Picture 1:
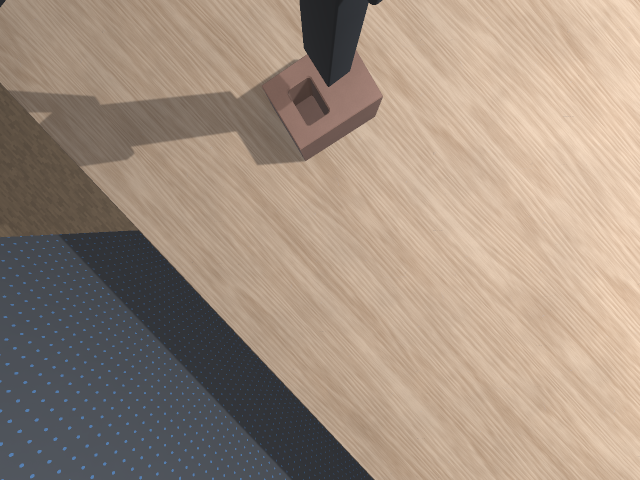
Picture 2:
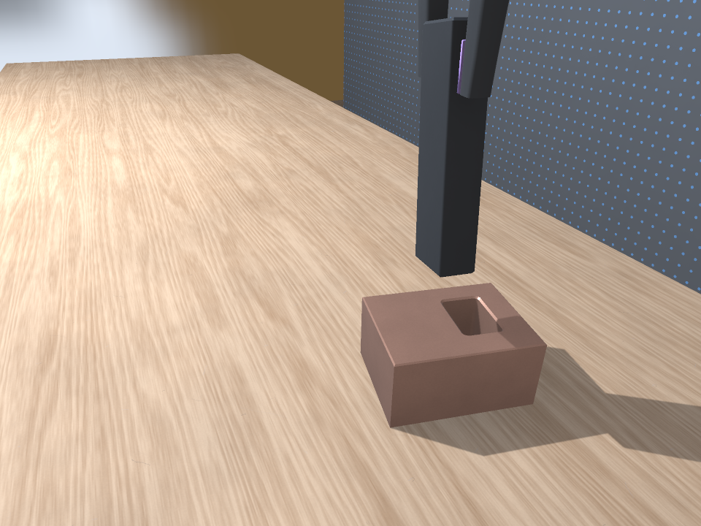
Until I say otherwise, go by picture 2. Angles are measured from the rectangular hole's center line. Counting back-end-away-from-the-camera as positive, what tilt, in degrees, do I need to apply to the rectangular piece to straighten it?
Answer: -7 degrees

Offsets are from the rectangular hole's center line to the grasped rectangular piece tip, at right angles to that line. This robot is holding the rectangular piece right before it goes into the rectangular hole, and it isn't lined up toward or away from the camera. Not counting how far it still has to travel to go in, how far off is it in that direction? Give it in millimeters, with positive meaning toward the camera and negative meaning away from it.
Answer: +9 mm

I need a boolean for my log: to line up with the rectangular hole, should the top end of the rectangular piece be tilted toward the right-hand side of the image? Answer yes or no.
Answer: yes

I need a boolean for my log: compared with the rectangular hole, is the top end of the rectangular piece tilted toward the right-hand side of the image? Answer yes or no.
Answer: no

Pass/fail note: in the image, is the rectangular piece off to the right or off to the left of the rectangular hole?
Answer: Off to the left

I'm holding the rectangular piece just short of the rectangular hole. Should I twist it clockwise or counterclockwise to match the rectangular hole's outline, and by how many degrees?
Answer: Clockwise, 3 degrees.

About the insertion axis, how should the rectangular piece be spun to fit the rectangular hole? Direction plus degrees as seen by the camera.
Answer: CW 3°
